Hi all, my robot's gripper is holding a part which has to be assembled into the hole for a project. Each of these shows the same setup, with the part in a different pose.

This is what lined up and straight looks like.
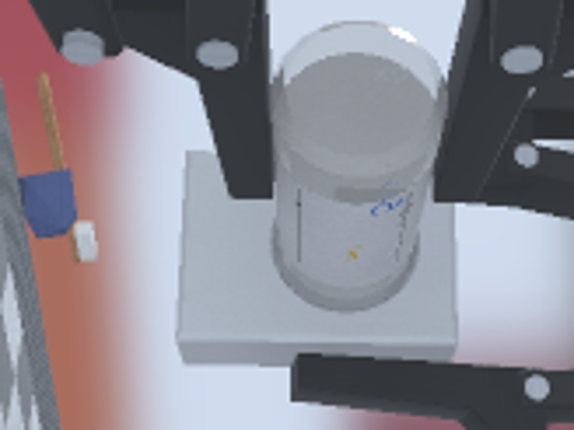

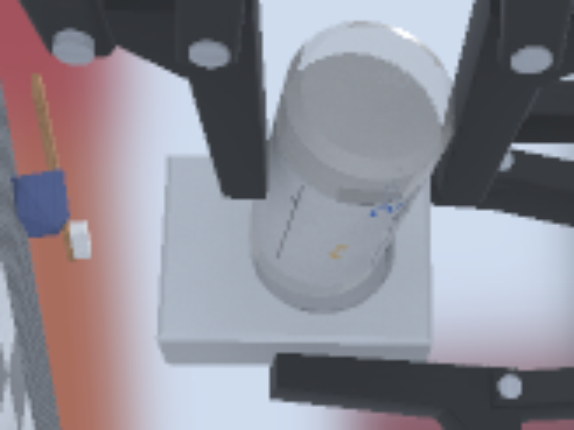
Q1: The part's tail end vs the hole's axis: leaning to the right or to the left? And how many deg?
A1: 9° right

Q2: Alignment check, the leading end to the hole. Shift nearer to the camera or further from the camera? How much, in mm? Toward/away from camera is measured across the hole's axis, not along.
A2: 1.1 mm further

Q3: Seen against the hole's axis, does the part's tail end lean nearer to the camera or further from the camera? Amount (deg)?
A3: 0°

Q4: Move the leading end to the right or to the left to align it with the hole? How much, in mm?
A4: 1.7 mm right

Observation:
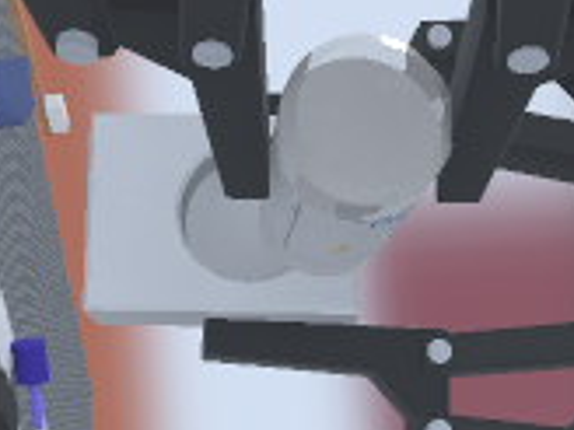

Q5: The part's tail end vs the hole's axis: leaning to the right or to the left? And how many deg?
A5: 6° right

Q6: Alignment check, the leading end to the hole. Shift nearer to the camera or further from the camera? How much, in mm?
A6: 2.2 mm further

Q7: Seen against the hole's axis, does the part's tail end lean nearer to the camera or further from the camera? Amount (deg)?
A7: 1° nearer

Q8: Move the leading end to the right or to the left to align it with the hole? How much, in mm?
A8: 13.1 mm left

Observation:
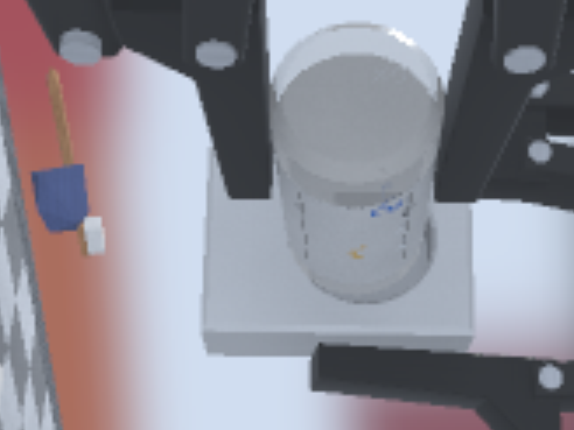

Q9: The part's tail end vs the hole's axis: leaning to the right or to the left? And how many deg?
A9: 2° left

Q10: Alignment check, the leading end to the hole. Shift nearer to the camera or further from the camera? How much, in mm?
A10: 2.6 mm further

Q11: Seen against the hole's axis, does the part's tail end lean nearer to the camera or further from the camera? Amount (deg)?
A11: 2° nearer

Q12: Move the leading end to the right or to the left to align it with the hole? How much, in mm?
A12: 1.8 mm right

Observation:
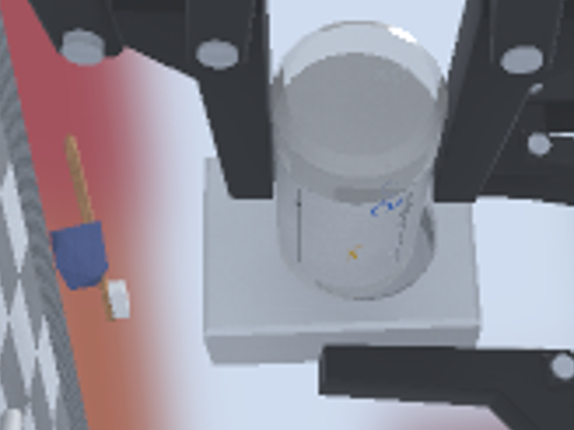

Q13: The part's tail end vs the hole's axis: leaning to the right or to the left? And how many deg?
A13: 3° right

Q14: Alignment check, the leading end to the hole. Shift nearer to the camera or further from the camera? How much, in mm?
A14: 3.0 mm further

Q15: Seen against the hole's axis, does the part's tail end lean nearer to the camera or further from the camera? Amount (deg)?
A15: 4° nearer

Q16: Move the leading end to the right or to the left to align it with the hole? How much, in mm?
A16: 3.4 mm right

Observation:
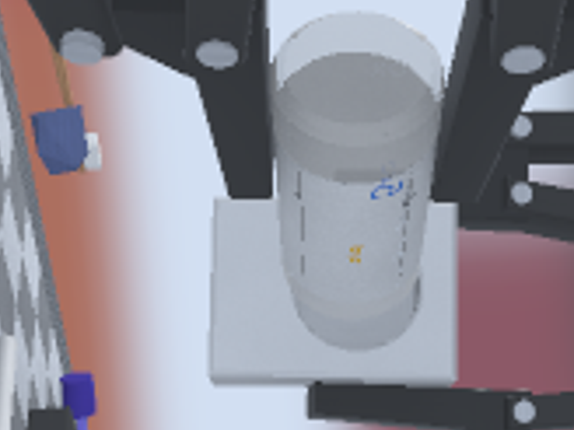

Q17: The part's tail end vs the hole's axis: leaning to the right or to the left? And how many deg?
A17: 2° left

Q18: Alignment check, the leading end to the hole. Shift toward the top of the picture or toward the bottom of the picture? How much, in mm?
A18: 2.5 mm up

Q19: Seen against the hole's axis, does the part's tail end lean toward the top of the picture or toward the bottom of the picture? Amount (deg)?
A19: 19° up

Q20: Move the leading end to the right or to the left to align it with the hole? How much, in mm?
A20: 2.8 mm right

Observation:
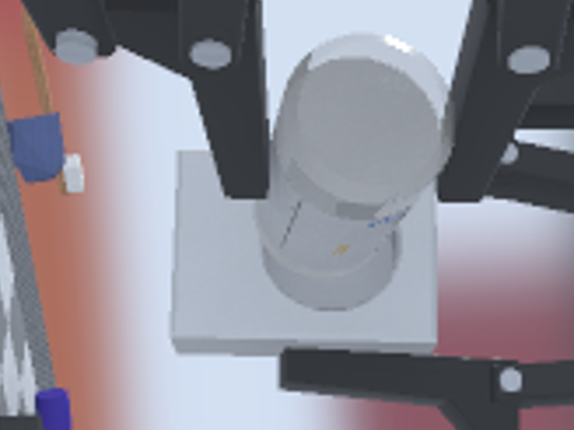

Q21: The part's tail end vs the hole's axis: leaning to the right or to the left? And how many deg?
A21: 7° right

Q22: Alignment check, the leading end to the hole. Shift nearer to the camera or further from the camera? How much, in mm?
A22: 1.6 mm nearer

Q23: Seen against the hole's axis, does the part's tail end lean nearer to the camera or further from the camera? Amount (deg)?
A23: 3° nearer

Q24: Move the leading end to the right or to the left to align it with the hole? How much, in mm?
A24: 2.6 mm right

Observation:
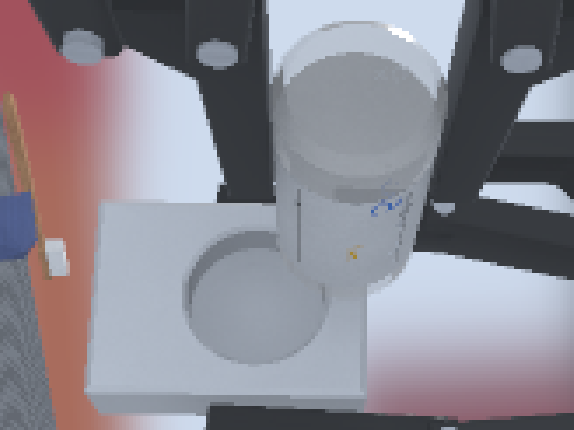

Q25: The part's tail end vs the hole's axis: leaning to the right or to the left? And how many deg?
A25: 0°

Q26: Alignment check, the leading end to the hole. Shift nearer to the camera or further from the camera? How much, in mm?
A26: 8.6 mm nearer

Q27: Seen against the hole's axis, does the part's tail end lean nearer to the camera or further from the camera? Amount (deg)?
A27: 0°

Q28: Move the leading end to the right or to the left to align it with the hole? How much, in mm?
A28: 15.9 mm left
